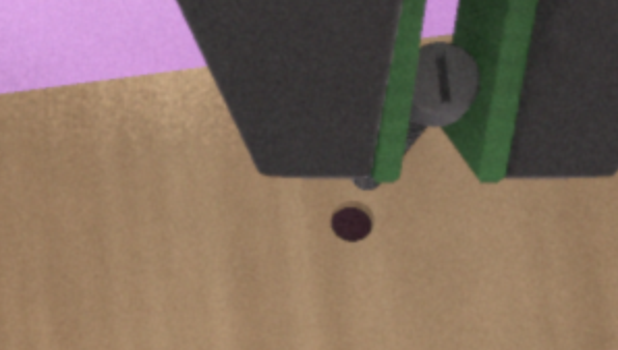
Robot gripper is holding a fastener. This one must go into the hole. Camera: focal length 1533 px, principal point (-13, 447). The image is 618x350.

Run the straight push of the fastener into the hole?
No. Tilt the fastener's back end 8 degrees left, pivoting on its leading end. Move the fastener 2.5 mm away from the camera. Then slide it straight in.
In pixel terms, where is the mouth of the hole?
(352, 221)
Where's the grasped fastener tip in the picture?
(366, 175)
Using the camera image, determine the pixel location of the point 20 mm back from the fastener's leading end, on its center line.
(432, 90)
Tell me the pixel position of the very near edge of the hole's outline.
(346, 241)
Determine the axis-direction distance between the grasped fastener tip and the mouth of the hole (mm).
21.2 mm
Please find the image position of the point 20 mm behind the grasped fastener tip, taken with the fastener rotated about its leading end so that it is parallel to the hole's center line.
(394, 86)
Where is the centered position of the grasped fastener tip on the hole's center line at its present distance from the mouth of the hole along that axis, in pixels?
(374, 148)
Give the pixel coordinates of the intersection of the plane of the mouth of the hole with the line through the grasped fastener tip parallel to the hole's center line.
(345, 244)
